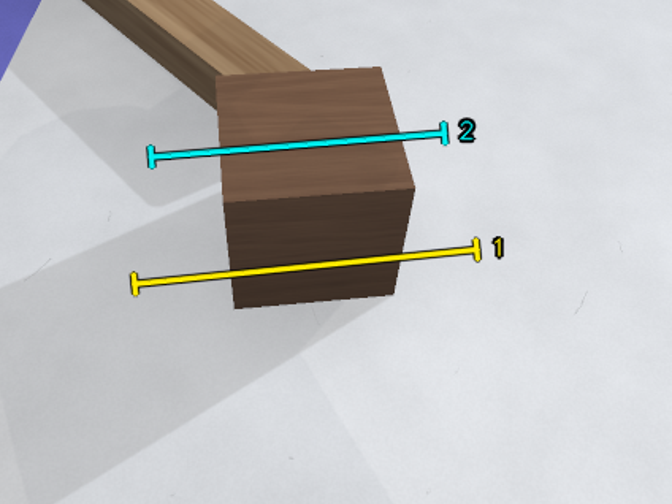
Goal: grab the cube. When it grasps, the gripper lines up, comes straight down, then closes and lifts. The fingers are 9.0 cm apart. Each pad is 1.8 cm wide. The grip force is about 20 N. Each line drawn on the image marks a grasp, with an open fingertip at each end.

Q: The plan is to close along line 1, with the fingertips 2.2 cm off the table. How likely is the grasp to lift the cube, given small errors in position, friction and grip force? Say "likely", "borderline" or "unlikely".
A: likely
